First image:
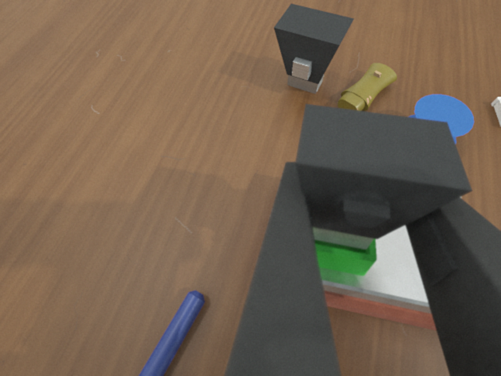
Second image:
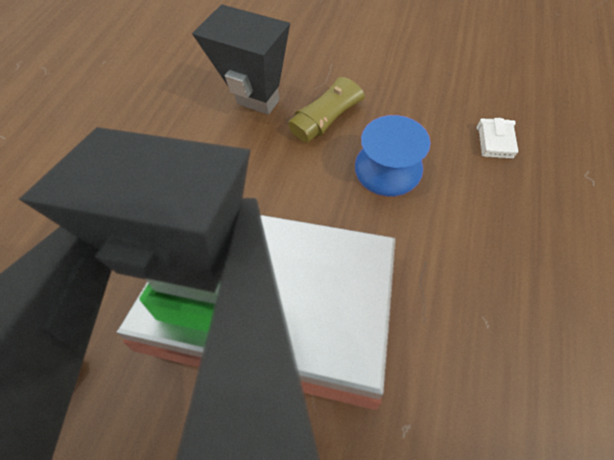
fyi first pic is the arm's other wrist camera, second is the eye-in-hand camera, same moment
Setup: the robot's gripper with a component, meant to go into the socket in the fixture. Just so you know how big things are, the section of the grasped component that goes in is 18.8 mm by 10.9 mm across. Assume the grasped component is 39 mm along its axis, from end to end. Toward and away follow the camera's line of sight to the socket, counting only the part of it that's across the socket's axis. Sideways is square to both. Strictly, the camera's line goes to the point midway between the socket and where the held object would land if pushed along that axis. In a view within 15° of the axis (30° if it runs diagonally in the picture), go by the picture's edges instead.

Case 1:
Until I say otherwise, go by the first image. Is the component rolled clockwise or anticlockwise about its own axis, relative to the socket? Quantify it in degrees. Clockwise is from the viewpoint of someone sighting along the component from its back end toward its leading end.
0°

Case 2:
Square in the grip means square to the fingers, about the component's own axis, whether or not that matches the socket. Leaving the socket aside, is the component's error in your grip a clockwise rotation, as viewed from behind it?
Yes

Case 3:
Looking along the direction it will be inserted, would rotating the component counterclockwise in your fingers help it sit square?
Yes
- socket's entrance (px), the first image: (336, 230)
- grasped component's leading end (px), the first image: (336, 229)
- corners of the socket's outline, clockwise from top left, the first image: (308, 210), (365, 221), (367, 252), (304, 240)
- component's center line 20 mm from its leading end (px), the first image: (353, 192)
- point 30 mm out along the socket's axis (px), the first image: (364, 168)
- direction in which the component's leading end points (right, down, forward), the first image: [0.00, 0.64, 0.77]
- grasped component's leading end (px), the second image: (196, 281)
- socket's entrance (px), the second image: (196, 281)
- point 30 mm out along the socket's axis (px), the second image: (158, 206)
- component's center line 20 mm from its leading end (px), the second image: (174, 235)
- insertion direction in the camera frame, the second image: [0.00, 0.63, 0.77]
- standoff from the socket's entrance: 0 mm
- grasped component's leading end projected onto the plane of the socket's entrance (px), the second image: (196, 281)
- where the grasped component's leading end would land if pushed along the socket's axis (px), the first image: (336, 230)

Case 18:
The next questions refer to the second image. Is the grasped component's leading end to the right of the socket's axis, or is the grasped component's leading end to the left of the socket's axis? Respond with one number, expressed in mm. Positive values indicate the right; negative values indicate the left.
0
